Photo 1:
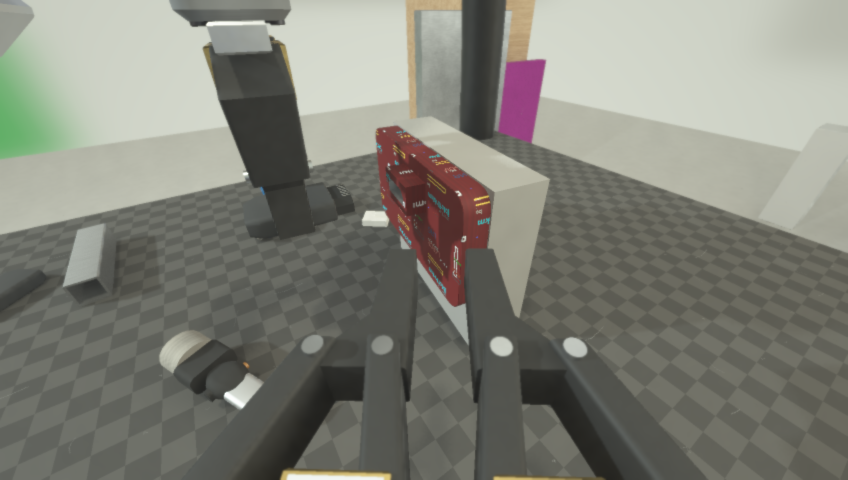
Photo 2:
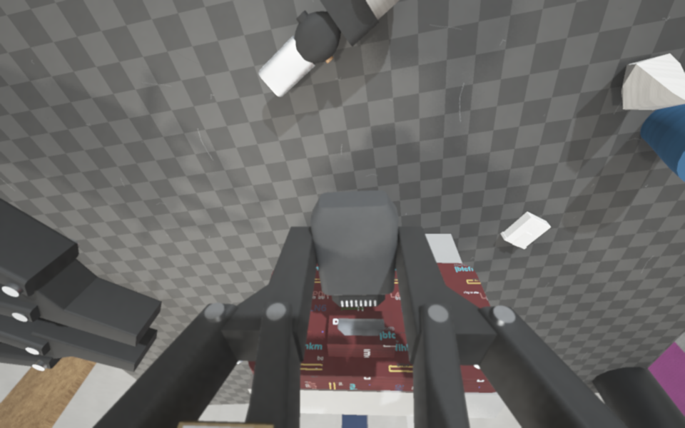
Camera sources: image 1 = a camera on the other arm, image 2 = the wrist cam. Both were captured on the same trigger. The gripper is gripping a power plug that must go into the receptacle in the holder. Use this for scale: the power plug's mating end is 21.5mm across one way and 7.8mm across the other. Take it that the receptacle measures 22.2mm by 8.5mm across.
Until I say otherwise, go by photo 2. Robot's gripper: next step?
Tilt the power plug's rear end 2.2 deg right, pivoting on its tip. Shift the power plug 1 mm right and 3 mm away from the camera. Then push it straight in.
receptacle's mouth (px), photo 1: [395, 190]
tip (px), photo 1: [348, 195]
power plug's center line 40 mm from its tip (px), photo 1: [267, 215]
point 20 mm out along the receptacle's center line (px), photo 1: [361, 197]
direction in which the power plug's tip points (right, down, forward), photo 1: [0.89, -0.28, 0.36]
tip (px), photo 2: [358, 298]
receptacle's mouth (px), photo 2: [361, 326]
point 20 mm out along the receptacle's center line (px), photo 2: [361, 301]
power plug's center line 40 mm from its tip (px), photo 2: [354, 222]
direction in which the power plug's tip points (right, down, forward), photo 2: [0.07, 0.80, 0.60]
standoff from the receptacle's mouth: 27 mm
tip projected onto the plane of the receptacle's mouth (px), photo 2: [358, 333]
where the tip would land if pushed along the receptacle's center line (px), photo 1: [396, 186]
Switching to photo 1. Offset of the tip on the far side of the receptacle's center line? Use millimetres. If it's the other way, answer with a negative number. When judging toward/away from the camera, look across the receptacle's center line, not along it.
-3
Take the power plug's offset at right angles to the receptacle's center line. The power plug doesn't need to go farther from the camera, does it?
Yes, it does.
